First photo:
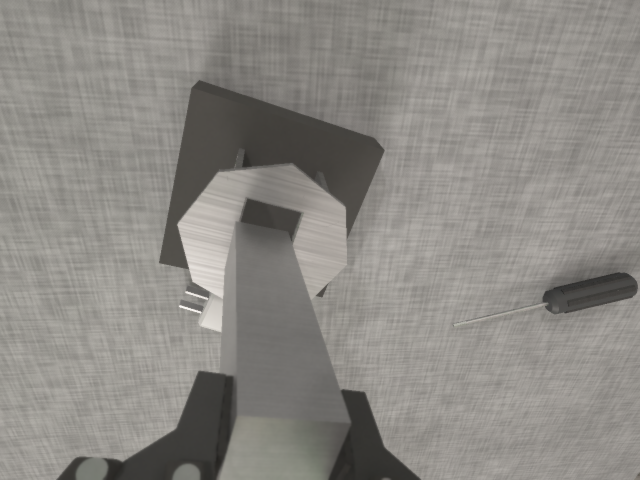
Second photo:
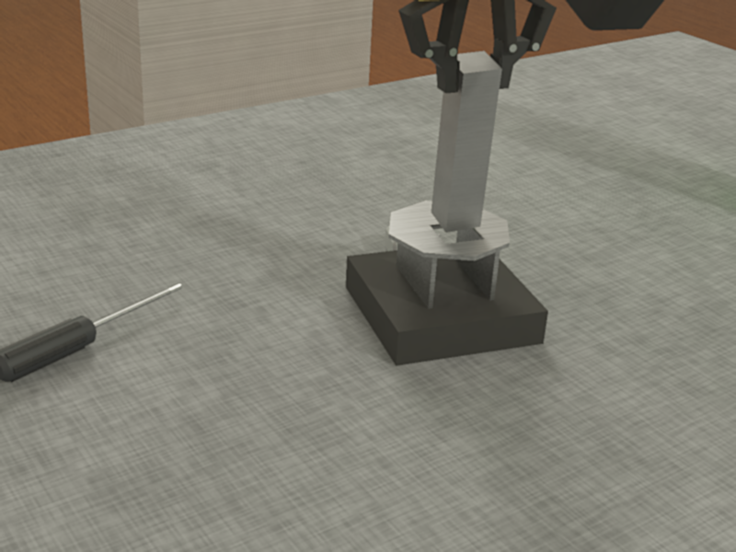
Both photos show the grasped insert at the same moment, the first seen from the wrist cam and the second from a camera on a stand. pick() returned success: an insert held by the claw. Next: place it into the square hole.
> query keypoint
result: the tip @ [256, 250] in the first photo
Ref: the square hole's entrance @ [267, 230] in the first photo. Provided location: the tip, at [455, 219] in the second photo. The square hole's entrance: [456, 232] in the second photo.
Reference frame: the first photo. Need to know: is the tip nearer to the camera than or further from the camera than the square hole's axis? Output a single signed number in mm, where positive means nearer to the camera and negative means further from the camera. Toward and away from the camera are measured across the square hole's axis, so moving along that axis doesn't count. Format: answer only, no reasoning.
-9
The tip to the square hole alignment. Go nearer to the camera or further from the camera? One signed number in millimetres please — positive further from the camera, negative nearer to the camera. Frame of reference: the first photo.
-9
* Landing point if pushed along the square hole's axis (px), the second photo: [454, 225]
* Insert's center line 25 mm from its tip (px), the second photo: [459, 186]
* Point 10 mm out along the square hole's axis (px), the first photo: [267, 241]
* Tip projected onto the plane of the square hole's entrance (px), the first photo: [256, 246]
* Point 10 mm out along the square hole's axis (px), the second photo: [458, 218]
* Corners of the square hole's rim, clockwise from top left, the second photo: [430, 225], [467, 221], [483, 238], [446, 242]
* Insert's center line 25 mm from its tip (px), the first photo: [259, 275]
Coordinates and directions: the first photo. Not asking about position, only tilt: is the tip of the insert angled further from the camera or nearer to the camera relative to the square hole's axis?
Further
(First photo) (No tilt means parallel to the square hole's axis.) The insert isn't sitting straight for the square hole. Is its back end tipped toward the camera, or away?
Toward
